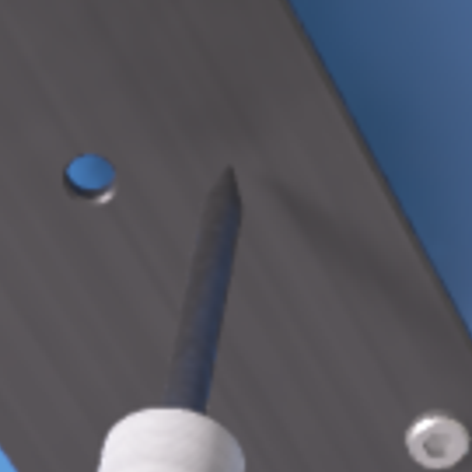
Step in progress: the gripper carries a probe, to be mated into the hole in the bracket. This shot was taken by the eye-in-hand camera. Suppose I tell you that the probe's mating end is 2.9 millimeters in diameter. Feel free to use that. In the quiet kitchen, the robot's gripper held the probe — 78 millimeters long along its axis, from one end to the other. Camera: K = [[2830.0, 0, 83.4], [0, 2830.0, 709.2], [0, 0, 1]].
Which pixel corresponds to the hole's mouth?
[90, 179]
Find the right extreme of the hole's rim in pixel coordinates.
[114, 180]
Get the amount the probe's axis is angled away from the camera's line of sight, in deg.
40
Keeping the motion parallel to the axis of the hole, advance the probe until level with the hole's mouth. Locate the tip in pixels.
[230, 155]
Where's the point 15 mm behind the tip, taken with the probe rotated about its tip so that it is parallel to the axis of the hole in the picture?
[229, 277]
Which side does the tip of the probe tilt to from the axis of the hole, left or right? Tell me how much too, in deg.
6 deg right
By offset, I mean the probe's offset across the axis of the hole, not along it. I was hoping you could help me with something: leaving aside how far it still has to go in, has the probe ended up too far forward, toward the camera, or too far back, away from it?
forward
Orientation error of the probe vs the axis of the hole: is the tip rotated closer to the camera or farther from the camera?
Closer
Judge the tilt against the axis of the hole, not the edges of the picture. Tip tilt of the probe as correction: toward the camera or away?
As correction, the tip should be tilted 12° away from the camera.
